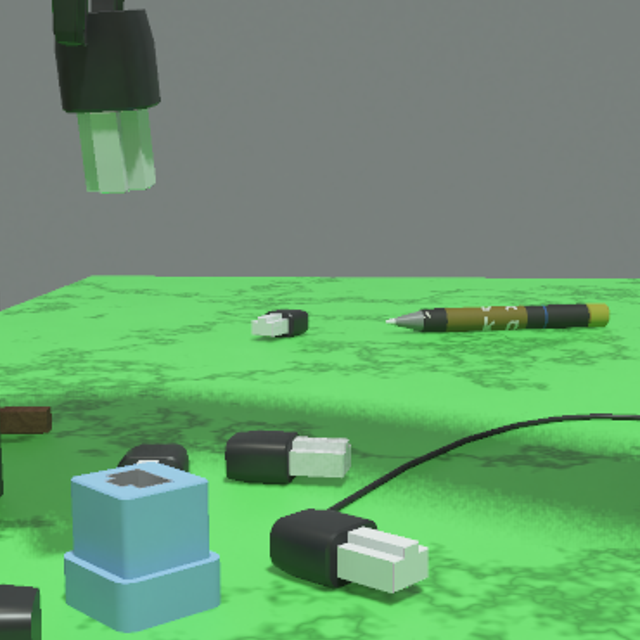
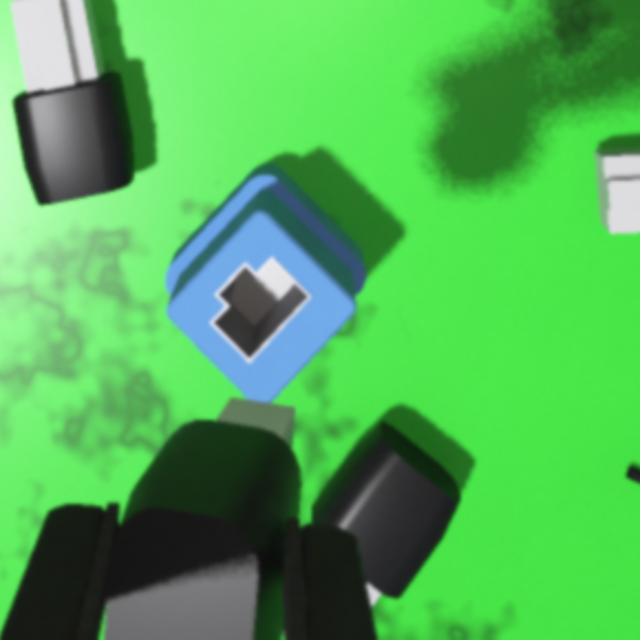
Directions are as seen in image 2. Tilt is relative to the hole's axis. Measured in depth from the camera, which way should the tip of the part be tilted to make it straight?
Toward the camera
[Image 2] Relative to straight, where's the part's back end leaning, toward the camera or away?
It's leaning toward the camera.
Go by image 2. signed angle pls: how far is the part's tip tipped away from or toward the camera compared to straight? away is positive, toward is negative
+2°
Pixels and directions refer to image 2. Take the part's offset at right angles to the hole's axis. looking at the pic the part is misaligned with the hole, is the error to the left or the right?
to the right
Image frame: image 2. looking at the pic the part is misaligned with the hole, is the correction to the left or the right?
to the left
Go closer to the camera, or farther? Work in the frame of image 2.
Farther.
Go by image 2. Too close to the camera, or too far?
Too close.
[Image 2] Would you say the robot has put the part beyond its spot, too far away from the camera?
No
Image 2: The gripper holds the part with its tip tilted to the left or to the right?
The tip is tilted to the right.
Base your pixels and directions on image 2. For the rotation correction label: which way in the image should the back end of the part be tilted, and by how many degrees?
Right, 8°
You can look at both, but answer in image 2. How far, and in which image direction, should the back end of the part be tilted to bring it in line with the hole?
8° to the right
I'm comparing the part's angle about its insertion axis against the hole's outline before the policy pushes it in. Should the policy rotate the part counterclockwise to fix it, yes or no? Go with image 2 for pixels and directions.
No.
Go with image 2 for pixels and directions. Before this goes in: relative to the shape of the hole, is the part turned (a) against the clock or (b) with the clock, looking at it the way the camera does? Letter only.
a
